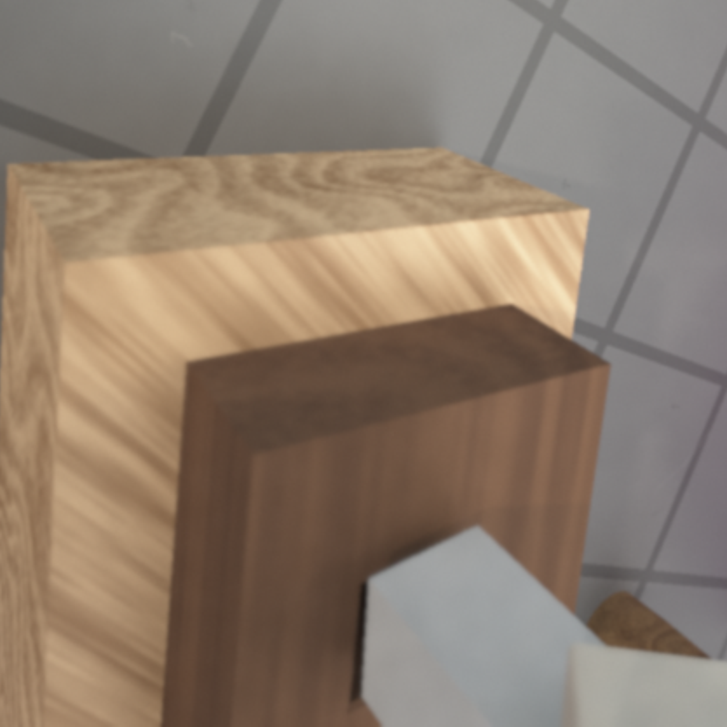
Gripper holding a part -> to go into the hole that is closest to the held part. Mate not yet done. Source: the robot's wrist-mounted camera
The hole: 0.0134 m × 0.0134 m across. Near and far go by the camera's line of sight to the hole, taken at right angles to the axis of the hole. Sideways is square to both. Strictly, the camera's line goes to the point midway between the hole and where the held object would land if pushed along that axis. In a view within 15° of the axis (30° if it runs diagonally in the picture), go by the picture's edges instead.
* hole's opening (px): (415, 623)
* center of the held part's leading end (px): (417, 603)
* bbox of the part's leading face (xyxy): [364, 530, 467, 681]
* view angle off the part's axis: 55 deg
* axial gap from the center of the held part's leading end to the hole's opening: 2.5 mm
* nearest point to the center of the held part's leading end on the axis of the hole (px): (428, 640)
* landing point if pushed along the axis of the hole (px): (404, 586)
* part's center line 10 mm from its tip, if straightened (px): (477, 678)
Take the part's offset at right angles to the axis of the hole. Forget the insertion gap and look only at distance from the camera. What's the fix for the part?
Move it away from the camera.
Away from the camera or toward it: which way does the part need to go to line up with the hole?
away
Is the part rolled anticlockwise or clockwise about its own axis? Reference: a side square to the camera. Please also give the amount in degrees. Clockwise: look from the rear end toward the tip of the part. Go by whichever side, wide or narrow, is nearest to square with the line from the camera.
clockwise, 34 deg
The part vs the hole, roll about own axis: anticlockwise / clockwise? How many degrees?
anticlockwise, 4 deg
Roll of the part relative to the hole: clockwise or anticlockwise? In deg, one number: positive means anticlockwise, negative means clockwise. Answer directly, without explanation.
4
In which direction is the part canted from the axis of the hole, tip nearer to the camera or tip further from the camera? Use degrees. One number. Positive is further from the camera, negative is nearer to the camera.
-3
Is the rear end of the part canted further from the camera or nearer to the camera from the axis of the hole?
further
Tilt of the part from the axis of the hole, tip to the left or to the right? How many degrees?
left, 2 deg
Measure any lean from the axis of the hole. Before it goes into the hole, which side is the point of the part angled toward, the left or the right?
It's angled toward the left.
